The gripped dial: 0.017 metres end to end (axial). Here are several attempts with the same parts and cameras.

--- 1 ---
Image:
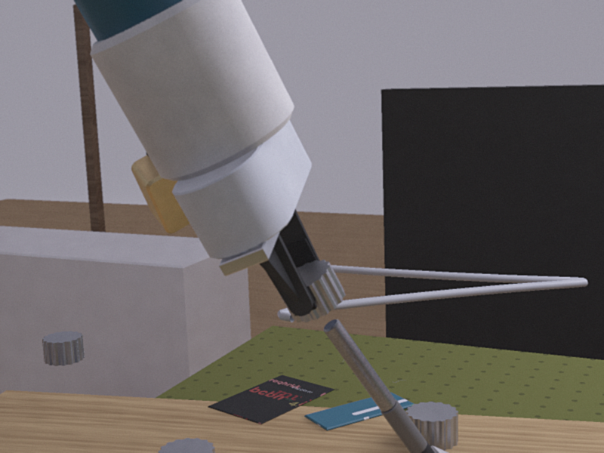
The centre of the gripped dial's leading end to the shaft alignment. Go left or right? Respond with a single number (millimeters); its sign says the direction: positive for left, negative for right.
0.9

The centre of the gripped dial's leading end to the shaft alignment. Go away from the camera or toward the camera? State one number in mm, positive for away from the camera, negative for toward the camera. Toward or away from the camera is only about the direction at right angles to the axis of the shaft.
-2.0

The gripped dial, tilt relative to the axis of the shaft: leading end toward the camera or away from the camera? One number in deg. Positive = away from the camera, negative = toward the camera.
2.7

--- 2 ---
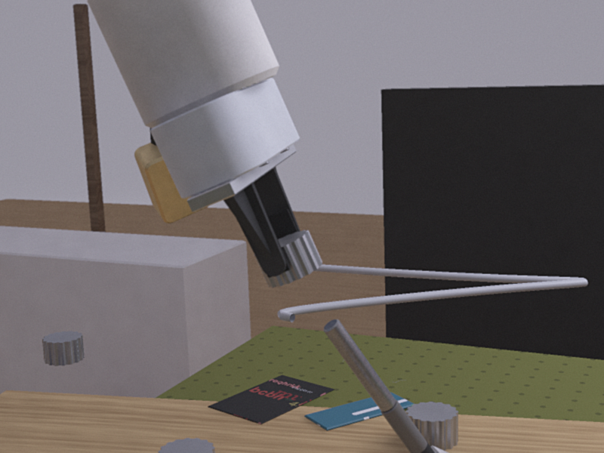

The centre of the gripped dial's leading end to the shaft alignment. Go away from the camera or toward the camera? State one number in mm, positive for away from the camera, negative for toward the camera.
-2.8

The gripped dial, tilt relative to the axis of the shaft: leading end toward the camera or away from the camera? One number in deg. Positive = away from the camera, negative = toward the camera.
-7.6

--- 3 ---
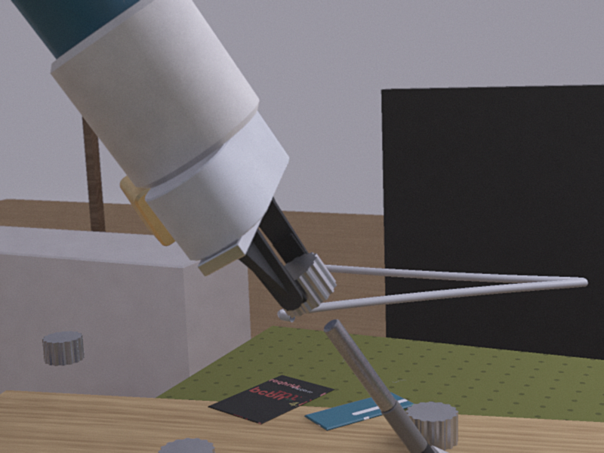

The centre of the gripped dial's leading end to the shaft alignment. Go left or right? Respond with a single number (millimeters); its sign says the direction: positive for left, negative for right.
0.0

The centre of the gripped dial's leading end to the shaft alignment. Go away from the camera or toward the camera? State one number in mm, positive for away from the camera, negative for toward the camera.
0.0

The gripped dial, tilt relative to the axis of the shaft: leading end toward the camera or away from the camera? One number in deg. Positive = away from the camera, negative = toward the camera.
0.0

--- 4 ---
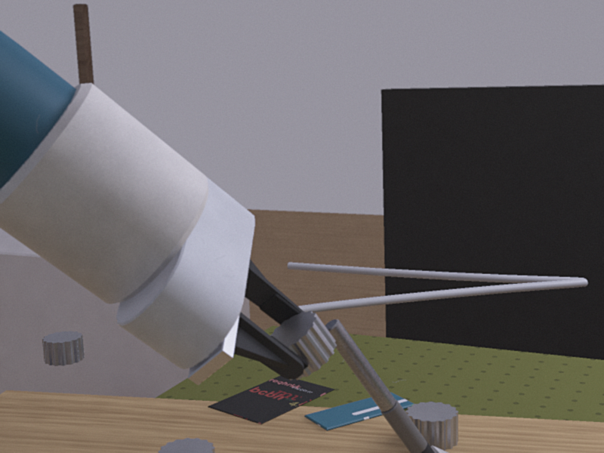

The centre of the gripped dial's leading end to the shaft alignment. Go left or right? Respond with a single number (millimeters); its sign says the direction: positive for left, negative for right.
-16.7

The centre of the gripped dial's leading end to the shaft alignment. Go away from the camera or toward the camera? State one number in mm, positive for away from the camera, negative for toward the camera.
20.3

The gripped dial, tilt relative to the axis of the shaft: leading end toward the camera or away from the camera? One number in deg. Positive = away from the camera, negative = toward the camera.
2.0

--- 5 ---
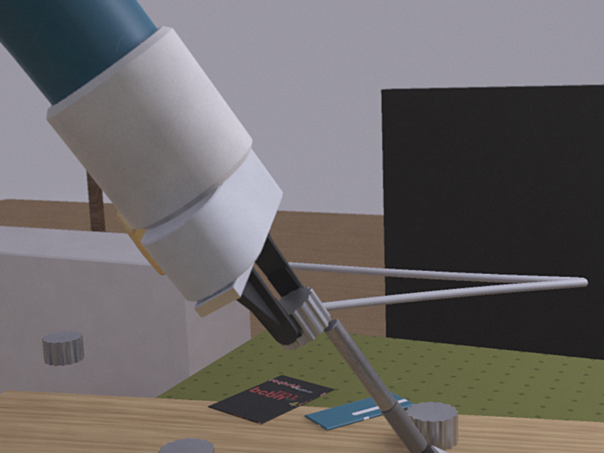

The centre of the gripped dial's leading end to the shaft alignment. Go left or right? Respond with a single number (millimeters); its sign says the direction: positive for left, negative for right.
-11.3

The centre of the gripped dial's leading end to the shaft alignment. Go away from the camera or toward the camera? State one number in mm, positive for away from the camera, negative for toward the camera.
-4.5

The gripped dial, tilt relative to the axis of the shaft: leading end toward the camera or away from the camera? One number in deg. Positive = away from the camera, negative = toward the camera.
-0.7

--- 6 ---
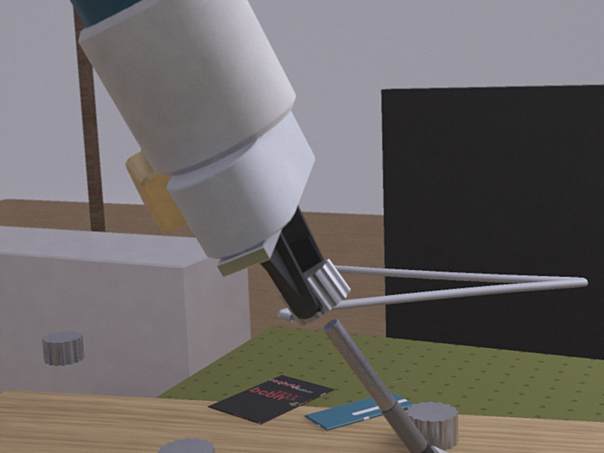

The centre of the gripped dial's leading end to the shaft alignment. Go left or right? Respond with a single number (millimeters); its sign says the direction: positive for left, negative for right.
2.6

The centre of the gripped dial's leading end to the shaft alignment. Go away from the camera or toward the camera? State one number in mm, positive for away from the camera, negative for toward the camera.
23.2

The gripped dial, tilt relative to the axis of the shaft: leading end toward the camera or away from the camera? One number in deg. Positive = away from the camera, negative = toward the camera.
-12.1

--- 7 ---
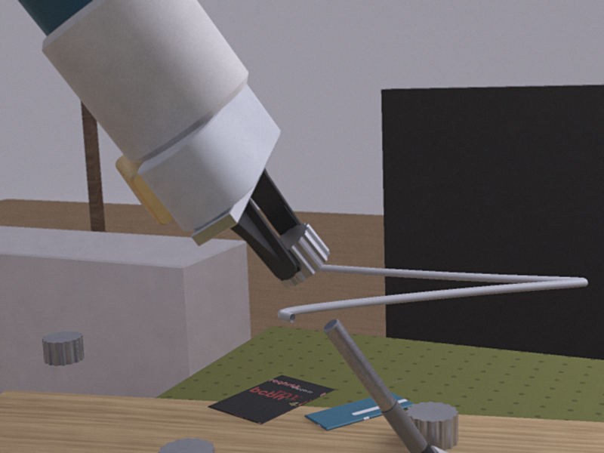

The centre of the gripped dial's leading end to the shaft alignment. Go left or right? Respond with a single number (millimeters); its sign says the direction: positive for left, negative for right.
6.2

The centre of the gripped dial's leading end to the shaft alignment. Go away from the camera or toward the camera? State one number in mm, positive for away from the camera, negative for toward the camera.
-9.4

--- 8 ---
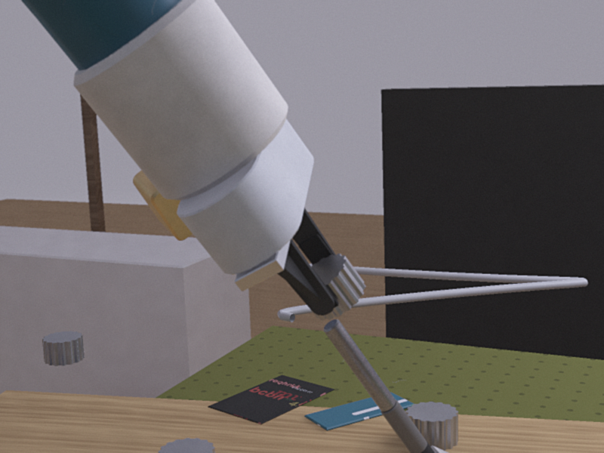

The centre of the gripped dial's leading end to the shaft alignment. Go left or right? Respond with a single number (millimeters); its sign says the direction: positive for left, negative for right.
10.6

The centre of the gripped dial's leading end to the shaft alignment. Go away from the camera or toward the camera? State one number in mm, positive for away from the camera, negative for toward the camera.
4.3

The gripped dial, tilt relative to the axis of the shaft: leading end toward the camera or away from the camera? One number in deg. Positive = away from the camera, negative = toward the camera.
4.8
